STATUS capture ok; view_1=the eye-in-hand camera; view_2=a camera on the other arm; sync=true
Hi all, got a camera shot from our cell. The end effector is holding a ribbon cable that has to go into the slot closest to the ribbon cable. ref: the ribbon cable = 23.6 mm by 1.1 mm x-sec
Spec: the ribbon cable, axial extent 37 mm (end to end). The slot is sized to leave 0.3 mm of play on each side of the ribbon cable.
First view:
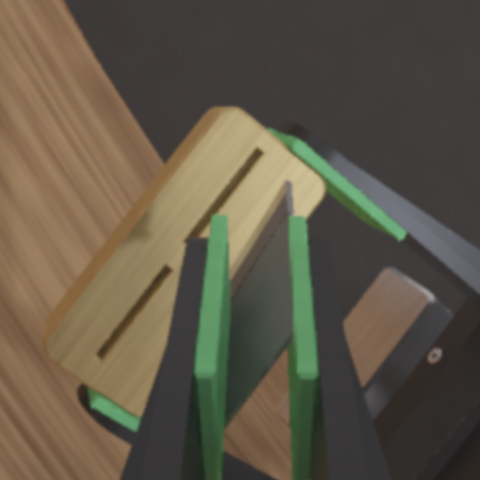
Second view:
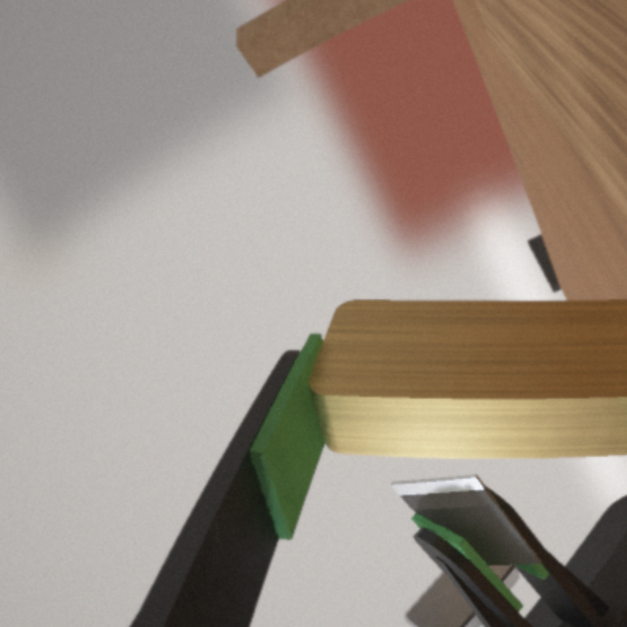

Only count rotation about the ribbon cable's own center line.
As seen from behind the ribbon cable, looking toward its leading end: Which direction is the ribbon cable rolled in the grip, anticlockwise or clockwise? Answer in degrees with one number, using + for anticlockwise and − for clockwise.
-27.8
